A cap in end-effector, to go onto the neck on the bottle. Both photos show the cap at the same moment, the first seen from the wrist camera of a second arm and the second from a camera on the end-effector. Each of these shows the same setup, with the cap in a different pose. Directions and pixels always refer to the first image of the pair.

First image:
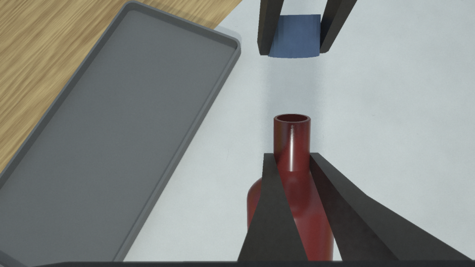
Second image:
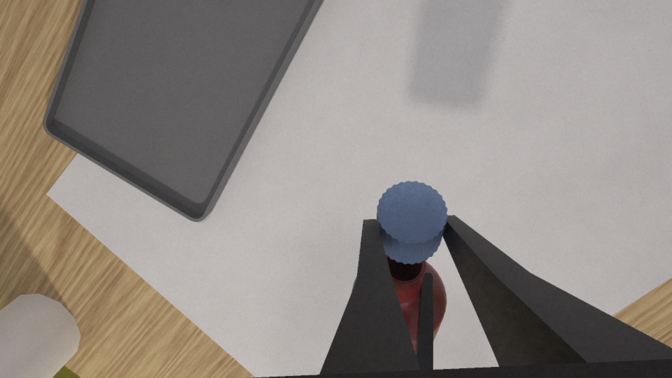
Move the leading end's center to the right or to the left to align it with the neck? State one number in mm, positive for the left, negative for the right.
0
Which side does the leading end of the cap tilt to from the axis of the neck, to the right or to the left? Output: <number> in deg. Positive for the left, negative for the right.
0
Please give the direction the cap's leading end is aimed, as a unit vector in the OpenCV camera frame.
[0.02, 0.96, 0.28]
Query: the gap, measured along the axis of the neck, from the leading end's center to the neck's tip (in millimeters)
24 mm

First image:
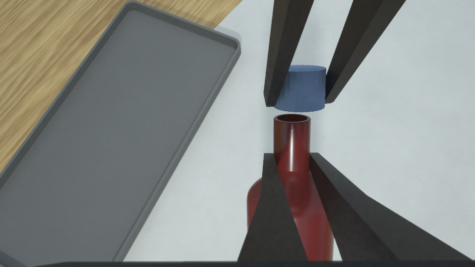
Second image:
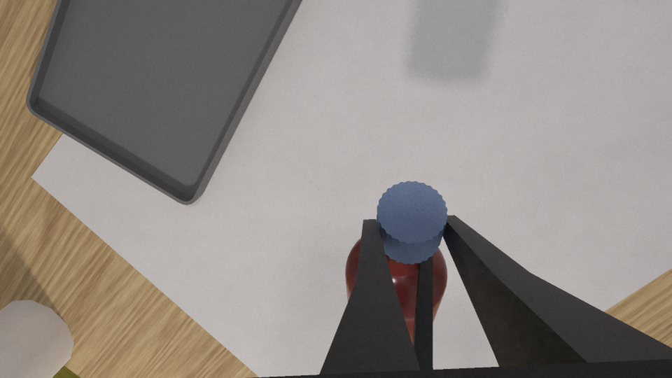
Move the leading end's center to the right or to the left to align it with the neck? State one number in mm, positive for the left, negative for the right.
3
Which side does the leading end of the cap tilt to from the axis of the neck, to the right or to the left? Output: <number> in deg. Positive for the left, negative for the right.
0
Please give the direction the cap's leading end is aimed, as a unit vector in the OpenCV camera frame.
[0.02, 0.96, 0.28]
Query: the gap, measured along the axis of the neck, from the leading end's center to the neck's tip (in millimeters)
5 mm

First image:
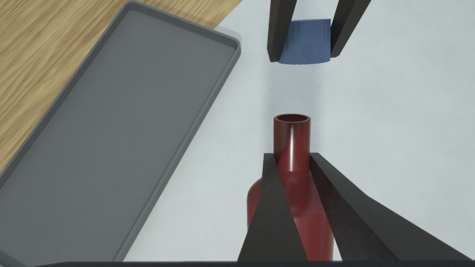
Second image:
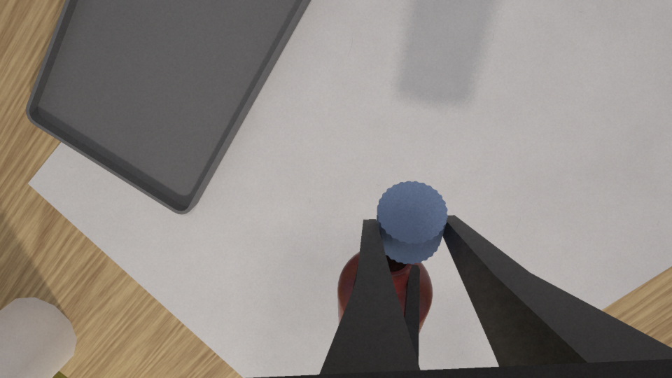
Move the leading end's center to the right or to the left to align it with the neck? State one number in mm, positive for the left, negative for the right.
4
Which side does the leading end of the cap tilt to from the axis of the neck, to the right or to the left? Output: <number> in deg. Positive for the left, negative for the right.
-2
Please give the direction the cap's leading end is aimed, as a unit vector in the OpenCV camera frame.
[0.05, 0.96, 0.29]
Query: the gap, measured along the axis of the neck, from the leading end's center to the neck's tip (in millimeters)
22 mm

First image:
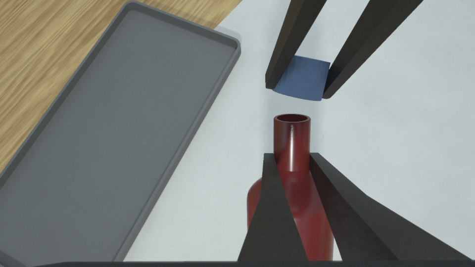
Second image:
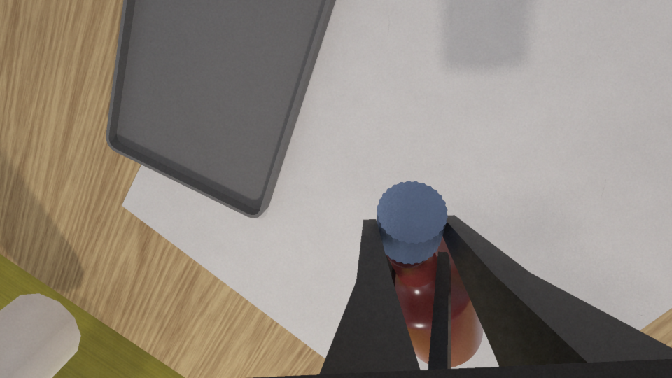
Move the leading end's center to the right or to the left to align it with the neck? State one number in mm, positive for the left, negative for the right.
2
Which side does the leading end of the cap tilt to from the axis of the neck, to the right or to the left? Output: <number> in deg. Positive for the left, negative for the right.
12
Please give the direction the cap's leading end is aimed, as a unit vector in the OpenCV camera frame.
[-0.19, 0.95, 0.23]
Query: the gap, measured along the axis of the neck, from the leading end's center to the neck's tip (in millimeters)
9 mm

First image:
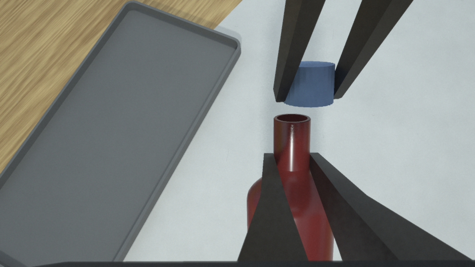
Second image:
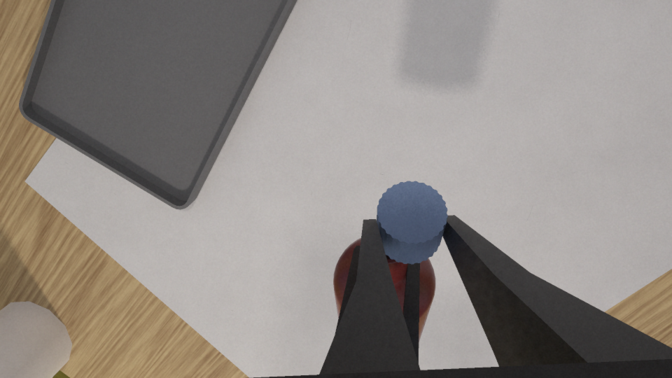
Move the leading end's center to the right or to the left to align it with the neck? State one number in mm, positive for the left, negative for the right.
6
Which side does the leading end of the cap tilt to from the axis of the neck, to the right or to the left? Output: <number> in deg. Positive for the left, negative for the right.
0
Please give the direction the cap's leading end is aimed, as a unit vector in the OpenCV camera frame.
[0.02, 0.96, 0.28]
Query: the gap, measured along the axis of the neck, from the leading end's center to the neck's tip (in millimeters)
6 mm

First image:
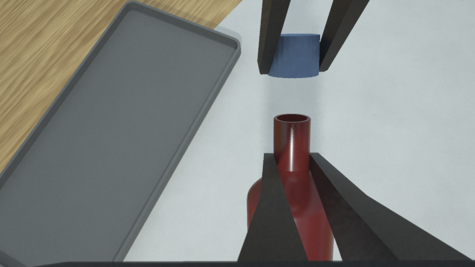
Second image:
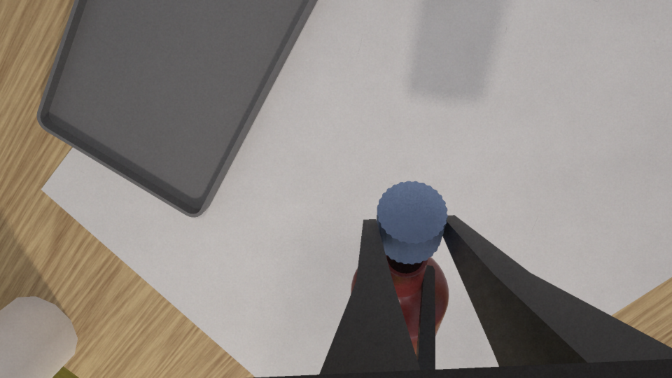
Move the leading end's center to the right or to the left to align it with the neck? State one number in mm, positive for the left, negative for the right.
0
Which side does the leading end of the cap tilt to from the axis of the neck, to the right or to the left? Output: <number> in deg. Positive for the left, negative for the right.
0
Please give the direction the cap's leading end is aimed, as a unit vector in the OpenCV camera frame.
[0.02, 0.96, 0.28]
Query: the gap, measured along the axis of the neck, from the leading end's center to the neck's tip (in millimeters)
17 mm
